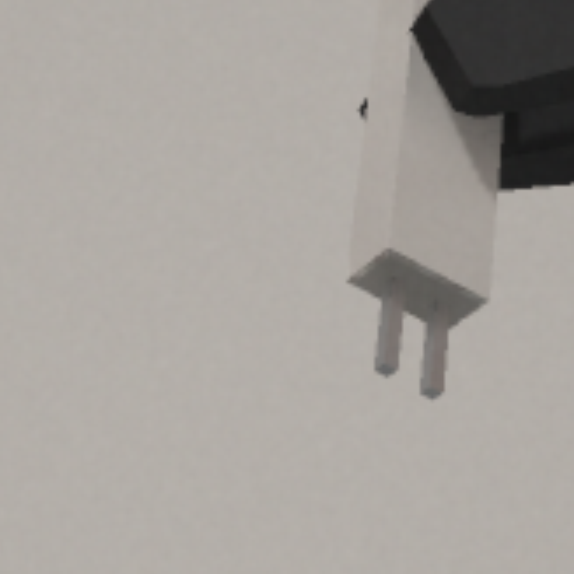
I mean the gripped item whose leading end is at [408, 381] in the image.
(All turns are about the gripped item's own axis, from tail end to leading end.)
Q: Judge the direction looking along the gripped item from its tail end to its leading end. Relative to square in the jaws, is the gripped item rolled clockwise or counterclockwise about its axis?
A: Counterclockwise
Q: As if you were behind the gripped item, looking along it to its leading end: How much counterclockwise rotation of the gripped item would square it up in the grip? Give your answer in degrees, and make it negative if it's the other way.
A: -13
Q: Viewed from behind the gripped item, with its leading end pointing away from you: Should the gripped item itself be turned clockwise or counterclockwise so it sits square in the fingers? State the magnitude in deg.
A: Clockwise, 13 deg
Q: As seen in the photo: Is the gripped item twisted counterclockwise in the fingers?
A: No
